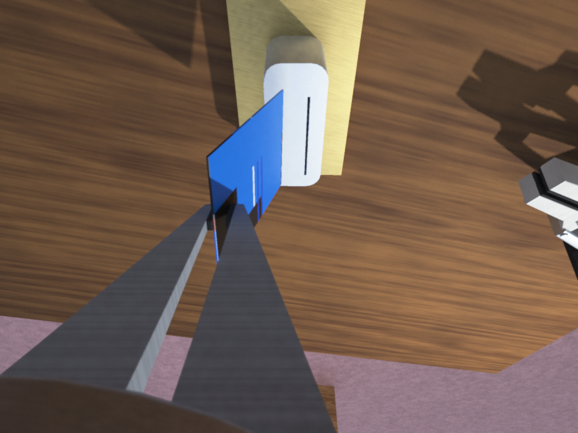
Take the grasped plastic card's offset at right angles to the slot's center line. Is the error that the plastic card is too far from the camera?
No

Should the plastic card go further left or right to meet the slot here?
right

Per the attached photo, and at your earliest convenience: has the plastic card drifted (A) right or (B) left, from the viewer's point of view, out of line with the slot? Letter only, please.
B

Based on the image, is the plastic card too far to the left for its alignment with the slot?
Yes

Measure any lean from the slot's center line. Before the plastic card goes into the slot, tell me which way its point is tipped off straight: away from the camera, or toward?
Away

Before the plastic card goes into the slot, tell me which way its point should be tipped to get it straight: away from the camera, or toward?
Toward

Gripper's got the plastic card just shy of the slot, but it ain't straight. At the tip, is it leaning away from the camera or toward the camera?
Away

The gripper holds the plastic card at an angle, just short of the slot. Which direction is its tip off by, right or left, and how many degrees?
Right, 15.1 degrees

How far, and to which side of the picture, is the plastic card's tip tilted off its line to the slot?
15.1° to the right
